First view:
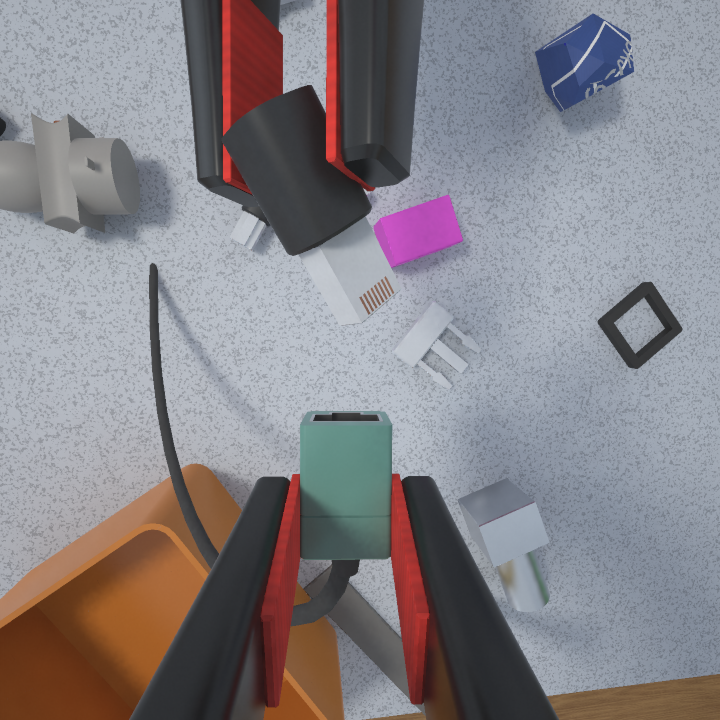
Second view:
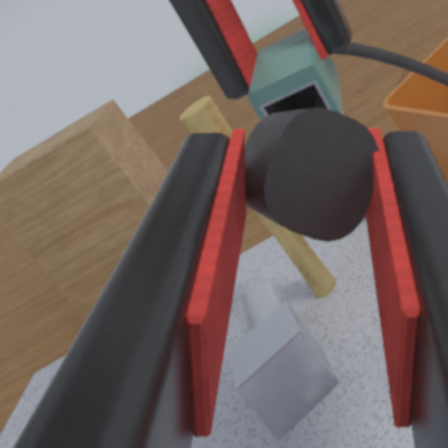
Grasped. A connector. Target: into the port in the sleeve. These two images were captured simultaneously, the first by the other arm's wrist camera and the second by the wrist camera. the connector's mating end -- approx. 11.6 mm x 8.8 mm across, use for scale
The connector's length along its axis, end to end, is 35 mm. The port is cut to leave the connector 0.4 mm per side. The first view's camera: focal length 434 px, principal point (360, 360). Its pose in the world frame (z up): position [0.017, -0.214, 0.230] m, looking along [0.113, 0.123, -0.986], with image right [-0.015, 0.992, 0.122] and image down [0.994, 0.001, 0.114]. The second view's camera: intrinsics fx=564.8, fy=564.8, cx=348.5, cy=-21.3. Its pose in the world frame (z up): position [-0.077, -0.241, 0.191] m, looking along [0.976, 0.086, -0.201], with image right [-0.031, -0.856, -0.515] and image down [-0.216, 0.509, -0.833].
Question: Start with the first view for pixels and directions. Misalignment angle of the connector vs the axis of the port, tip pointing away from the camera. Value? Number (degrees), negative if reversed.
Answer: 21.4
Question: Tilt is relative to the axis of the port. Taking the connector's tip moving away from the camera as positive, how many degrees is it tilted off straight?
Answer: 21.4°
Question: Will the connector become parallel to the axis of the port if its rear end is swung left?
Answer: No
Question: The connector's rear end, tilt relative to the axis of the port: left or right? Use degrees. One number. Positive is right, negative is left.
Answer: -28.3
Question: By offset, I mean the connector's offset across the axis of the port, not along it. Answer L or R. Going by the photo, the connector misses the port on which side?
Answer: R
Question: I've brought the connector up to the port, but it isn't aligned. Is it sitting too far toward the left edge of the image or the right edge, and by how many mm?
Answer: The right edge, 4.6 mm
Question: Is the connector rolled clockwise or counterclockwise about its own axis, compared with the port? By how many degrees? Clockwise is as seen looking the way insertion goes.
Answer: 37.0° counterclockwise
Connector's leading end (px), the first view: (371, 308)
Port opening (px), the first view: (346, 417)
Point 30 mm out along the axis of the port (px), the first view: (347, 261)
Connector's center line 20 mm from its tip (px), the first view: (316, 206)
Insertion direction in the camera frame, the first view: [-0.01, 1.00, 0.04]
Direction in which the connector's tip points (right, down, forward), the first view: [0.47, 0.81, 0.36]
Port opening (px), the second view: (296, 108)
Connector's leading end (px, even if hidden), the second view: (263, 161)
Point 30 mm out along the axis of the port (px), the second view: (292, 196)
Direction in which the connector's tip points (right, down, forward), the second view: [-0.36, 0.25, 0.90]
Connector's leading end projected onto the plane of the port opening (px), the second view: (271, 105)
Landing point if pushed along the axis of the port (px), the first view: (370, 420)
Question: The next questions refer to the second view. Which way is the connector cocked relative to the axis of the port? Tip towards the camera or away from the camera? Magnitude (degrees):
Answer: 32.2° away
